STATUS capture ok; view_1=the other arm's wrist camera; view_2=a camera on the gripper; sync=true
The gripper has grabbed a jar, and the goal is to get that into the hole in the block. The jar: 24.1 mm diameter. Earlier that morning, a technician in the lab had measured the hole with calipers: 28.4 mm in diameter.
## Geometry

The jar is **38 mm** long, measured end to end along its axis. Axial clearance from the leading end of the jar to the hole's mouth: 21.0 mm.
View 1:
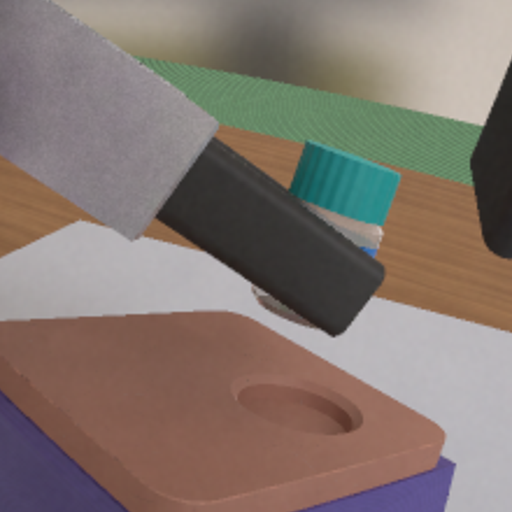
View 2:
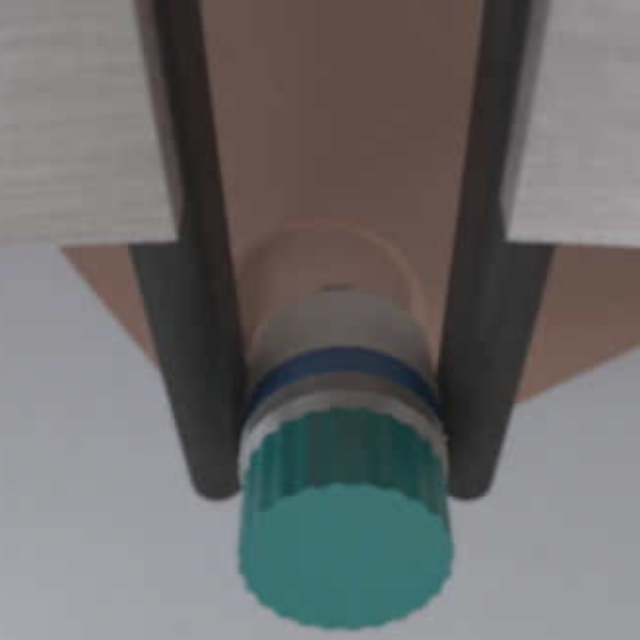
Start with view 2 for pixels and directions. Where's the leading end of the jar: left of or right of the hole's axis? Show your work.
Leading end at [340, 353], hole at [321, 315]
Gap along the axis ≈ 21.0 mm
Pushed straight in, it lands at [340, 287]
Its miss has a component of 18.8 px right
Scale that way ≈ 6.48 px/mm
Offset = 18.8 / 6.48 = 2.9 mm
Final answer: right

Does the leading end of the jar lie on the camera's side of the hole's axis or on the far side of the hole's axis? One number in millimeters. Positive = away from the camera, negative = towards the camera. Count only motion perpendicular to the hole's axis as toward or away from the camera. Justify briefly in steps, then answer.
View 2: leading end at [340, 353], hole at [321, 315]
View 1: leading end at [297, 312], hole at [297, 402]
Let g be the gap along the axis, d the offset away from view 2's camera, and s the offset to the right in view 2
s ≈ 2.9 mm
In view 2 it looks 5.0 mm out along the axis: 0.45 g + 0.89 d - 0.02 s = 5.0
In view 1 it looks 19.9 mm out along the axis: 0.93 g + 0.12 d + 0.35 s = 19.9
Solving: g = 20.9 mm, d = -4.9 mm
Final answer: -4.9
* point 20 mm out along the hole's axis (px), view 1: [319, 324]
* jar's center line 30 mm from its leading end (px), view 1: [342, 190]
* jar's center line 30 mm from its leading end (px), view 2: [344, 509]
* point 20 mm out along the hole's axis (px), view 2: [318, 380]
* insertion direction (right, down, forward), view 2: [0.00, -0.63, 0.77]
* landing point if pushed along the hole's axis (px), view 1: [275, 394]

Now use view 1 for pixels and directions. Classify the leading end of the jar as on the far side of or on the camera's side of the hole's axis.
far side

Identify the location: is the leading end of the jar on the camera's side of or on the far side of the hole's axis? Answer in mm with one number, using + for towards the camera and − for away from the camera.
-1.2
